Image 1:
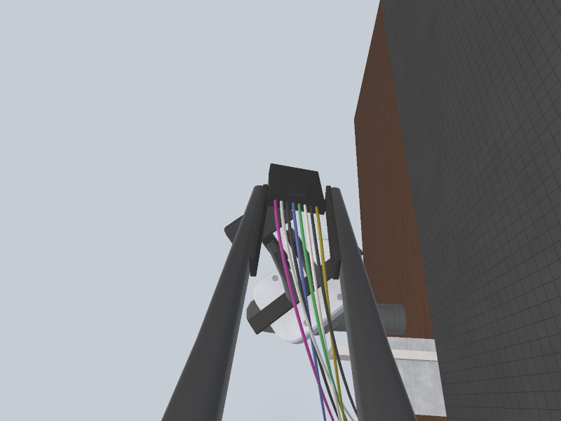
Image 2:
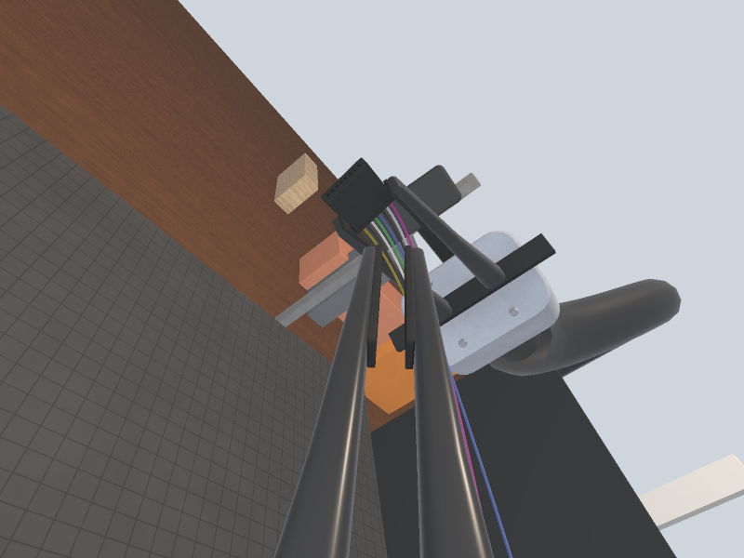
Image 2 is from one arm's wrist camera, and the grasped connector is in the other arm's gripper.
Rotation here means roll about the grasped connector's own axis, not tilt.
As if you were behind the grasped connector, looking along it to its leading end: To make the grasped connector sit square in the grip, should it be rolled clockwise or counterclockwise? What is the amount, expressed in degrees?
11° counterclockwise
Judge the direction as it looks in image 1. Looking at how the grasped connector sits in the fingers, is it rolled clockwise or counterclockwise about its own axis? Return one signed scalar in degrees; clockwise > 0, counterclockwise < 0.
11
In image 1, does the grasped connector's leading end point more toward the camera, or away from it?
Away
